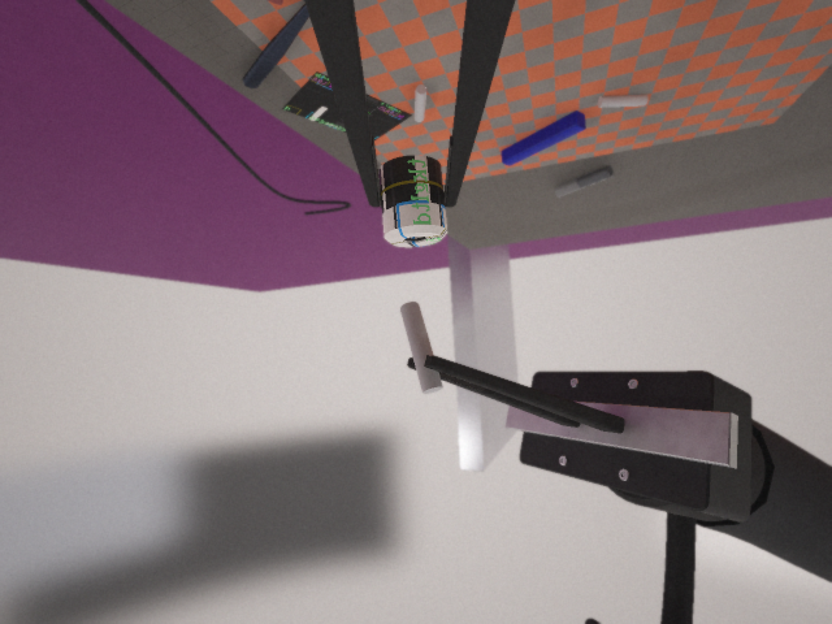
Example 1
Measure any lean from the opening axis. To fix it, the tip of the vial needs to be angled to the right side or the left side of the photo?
It needs to be angled to the right side.
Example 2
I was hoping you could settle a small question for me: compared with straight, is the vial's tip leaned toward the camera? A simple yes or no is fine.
No
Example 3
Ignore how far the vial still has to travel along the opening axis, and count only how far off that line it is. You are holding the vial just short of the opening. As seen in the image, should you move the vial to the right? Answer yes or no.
Yes
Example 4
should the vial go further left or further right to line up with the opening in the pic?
further right
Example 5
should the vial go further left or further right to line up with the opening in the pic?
further right
